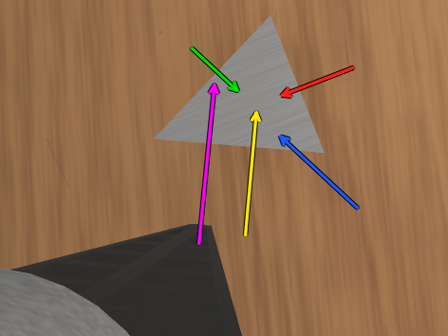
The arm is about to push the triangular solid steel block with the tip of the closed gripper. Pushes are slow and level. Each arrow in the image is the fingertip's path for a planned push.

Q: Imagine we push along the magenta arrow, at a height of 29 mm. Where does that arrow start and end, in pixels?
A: From (198, 243) to (214, 85)

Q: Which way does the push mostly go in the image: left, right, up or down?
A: up

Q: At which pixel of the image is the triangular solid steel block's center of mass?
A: (255, 105)

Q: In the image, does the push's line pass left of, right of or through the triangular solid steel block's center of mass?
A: Left of it

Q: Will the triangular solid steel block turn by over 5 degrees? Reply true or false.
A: true
